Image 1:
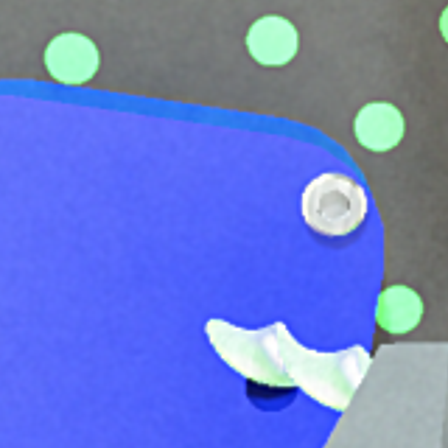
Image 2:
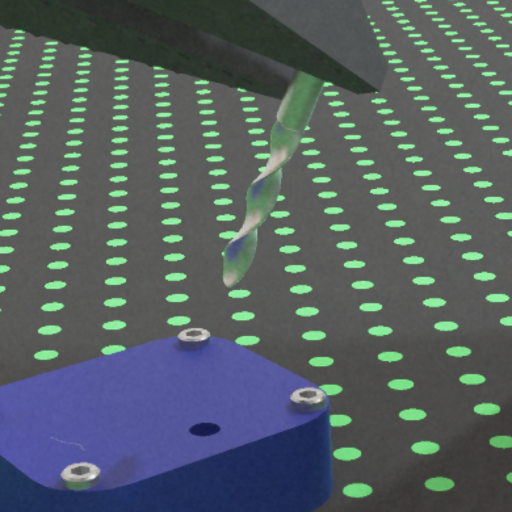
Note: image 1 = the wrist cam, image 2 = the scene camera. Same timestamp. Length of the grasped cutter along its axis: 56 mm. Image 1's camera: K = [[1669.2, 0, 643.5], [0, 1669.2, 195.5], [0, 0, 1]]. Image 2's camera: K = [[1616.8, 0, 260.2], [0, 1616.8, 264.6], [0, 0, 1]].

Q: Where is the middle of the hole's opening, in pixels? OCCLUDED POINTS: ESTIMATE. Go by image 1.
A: (271, 386)
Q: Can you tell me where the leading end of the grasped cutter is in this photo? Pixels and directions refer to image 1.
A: (229, 339)
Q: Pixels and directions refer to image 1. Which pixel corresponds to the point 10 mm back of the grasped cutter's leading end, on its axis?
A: (289, 358)
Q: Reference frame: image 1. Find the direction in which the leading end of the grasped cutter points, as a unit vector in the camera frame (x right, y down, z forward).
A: [-0.64, -0.08, 0.76]
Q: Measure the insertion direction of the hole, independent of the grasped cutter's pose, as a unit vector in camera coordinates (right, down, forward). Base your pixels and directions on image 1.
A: [-0.22, -0.15, 0.96]
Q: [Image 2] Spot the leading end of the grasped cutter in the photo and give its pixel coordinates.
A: (229, 278)
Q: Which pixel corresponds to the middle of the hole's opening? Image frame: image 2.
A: (204, 429)
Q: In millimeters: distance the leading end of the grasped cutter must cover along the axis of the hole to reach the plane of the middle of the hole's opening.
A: 21.8 mm
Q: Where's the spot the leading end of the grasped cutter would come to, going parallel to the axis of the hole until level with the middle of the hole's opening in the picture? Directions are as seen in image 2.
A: (236, 403)
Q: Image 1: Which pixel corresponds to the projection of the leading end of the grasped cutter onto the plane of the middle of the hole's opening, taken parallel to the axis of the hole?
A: (234, 284)
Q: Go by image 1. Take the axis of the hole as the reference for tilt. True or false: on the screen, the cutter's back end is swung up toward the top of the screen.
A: True
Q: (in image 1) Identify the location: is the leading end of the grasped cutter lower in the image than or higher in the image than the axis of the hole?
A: higher
